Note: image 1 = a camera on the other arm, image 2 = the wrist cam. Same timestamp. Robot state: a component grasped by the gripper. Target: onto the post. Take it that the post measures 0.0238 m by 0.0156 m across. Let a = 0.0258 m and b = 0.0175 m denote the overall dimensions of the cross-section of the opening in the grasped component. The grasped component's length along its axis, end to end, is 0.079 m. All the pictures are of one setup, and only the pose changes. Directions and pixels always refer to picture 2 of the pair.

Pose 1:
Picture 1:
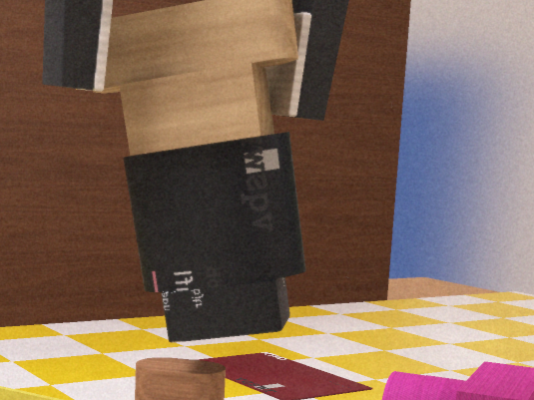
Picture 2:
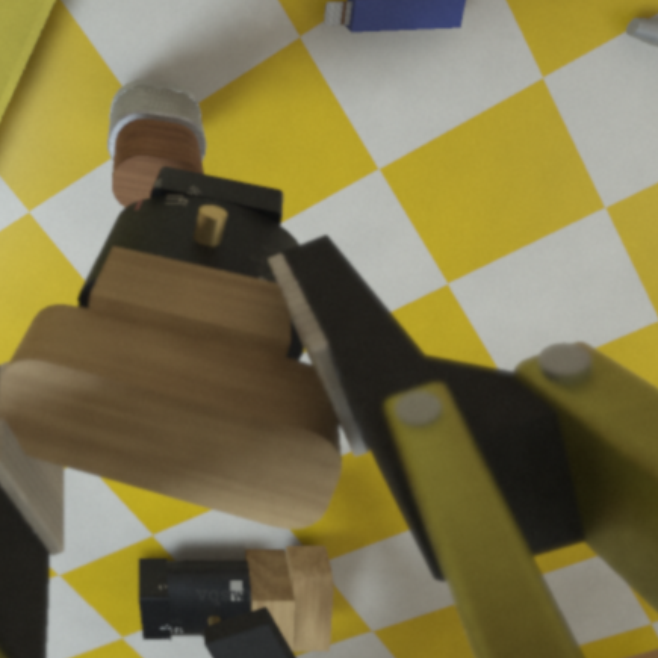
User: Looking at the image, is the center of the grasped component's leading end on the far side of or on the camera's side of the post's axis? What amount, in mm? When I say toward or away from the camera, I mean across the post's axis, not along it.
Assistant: 4.4 mm to the far side
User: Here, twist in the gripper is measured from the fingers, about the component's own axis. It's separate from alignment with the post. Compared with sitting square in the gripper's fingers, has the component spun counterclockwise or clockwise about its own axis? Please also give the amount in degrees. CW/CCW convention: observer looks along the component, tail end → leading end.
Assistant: 33 degrees clockwise
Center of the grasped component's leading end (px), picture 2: (213, 216)
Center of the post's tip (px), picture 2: (158, 187)

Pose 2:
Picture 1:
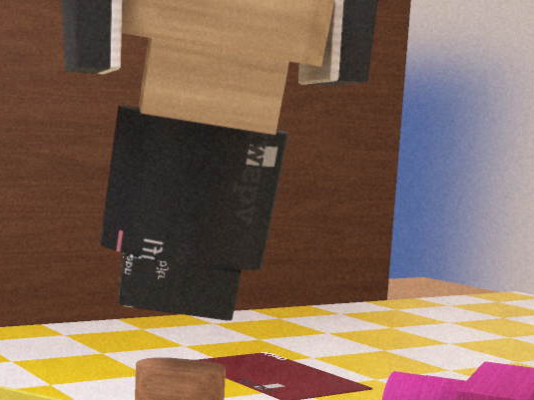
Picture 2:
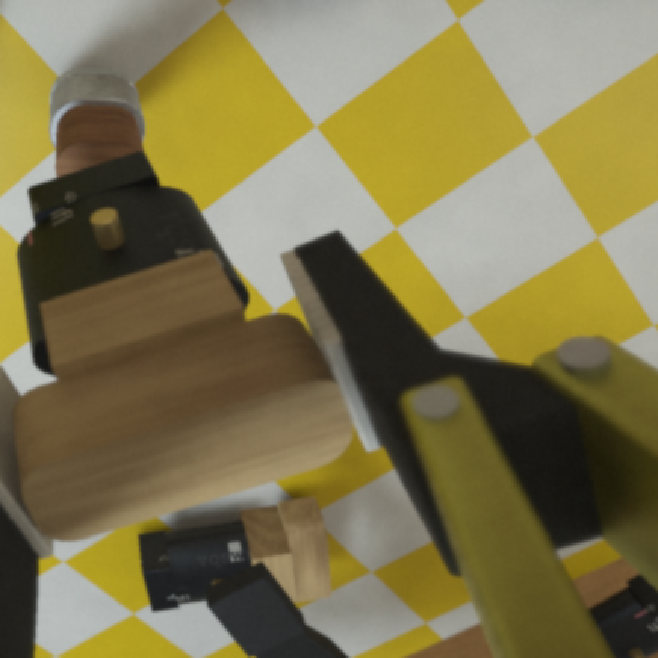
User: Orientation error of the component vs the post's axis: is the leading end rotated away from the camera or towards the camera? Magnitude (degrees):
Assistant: 5 degrees towards
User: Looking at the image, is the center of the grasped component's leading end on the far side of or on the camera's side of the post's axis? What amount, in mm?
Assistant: 1.2 mm to the far side
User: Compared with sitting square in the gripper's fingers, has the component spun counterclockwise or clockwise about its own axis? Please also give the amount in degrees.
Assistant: 10 degrees clockwise
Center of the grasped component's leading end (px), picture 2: (95, 204)
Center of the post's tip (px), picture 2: (101, 170)

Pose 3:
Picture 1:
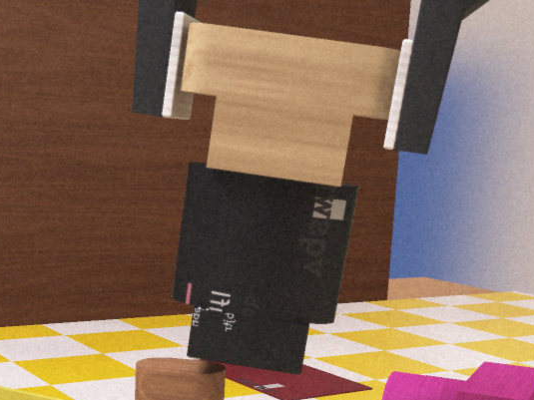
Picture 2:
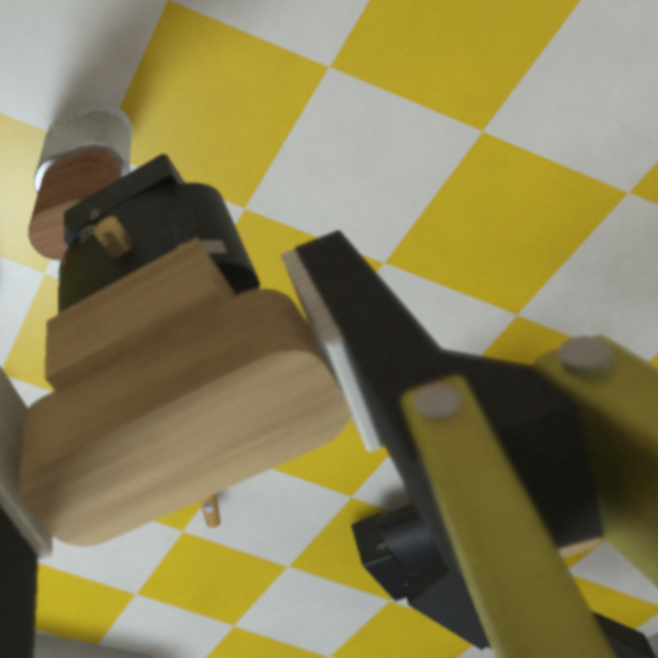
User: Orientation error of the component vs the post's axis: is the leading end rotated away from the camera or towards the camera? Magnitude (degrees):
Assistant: 3 degrees away
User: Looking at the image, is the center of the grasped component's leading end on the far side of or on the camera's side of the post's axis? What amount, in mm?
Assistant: 8.2 mm to the camera's side
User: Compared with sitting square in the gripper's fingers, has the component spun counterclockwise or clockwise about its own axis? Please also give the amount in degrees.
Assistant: 8 degrees counterclockwise
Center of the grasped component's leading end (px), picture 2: (134, 214)
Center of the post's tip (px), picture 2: (72, 229)
